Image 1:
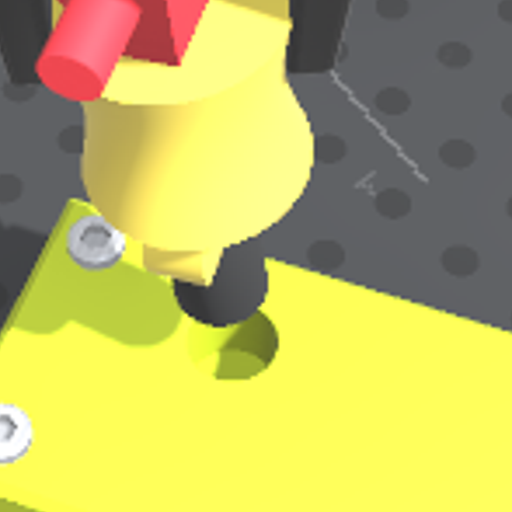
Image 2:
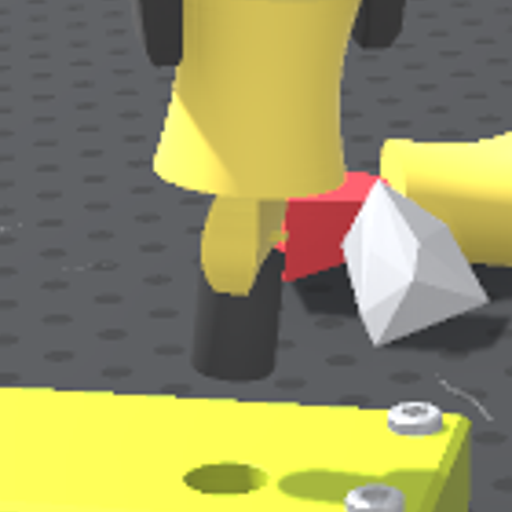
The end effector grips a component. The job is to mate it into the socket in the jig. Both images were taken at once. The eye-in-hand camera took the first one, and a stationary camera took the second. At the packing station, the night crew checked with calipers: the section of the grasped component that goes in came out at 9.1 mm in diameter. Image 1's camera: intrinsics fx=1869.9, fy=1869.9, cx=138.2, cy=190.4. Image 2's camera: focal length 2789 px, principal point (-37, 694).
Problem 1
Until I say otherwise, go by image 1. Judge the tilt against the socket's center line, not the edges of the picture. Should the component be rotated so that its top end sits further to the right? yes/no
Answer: yes
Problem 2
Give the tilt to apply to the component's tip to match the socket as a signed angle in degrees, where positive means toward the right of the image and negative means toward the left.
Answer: -6°
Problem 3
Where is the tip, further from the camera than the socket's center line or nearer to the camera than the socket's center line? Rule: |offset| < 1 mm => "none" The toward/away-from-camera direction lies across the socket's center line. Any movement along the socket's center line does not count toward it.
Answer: nearer
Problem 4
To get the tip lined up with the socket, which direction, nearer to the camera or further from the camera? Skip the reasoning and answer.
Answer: further
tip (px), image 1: (221, 288)
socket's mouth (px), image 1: (232, 340)
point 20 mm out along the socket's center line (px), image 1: (231, 228)
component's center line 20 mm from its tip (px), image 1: (198, 165)
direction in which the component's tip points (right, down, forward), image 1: [0.14, 0.58, 0.80]
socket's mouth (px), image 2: (227, 478)
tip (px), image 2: (232, 367)
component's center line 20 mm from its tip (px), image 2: (248, 186)
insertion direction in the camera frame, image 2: [0.06, 0.89, 0.45]
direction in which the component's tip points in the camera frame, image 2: [-0.04, 0.89, 0.45]
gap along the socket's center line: 12 mm
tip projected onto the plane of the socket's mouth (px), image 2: (234, 472)
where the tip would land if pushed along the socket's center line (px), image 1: (222, 353)
